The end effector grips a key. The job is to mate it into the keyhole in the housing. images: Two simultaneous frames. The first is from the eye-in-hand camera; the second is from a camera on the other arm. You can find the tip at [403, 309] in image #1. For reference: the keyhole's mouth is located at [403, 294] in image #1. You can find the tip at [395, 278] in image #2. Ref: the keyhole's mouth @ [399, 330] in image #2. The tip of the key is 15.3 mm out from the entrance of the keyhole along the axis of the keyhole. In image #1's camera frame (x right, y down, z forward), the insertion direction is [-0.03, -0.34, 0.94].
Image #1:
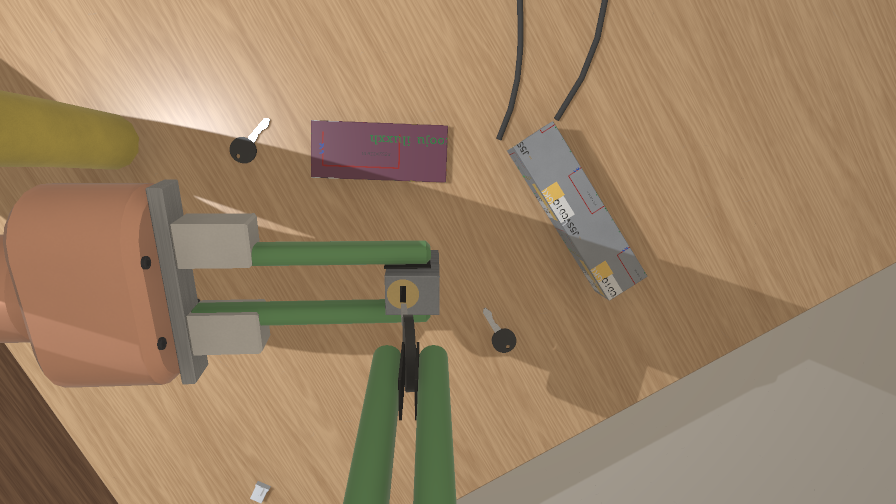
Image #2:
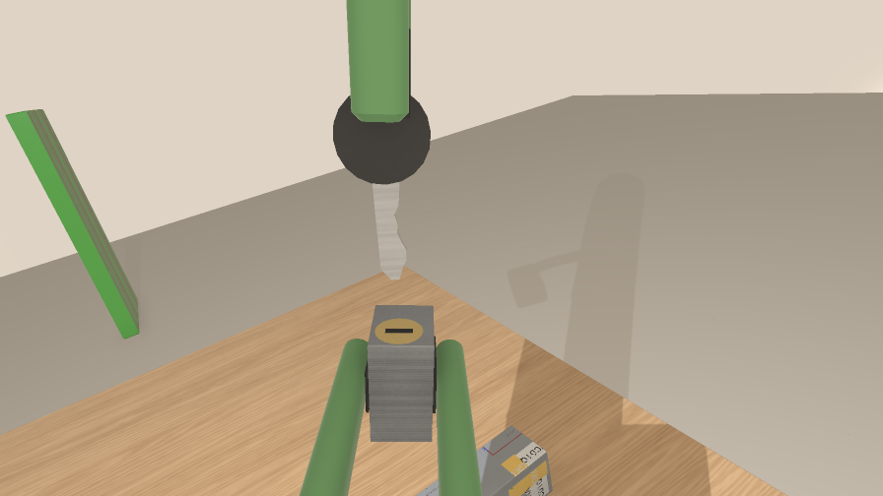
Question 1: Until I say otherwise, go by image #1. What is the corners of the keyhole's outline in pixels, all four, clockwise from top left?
[399, 285], [405, 285], [406, 302], [400, 302]
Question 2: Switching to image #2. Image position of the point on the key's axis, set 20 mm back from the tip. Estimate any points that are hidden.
[388, 202]
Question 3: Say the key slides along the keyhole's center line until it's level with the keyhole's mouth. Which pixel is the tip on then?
[396, 329]
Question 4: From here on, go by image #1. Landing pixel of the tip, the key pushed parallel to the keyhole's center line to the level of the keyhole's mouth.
[405, 292]
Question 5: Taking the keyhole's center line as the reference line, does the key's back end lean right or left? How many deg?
5° right
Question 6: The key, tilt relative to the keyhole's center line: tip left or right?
left
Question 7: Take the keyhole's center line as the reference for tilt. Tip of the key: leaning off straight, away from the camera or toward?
Away
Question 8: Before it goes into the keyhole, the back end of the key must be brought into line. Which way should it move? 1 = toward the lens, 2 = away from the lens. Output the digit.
2
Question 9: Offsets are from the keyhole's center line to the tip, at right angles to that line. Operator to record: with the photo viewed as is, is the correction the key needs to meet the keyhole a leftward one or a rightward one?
Leftward
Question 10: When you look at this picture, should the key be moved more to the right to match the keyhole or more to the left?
left
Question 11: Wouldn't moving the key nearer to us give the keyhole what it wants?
No
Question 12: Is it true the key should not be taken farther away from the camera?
No
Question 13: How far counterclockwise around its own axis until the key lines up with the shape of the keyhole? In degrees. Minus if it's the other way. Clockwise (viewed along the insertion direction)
0
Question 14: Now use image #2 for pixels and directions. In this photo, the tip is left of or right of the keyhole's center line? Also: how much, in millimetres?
0.8 mm left
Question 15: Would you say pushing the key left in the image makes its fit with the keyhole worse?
Yes
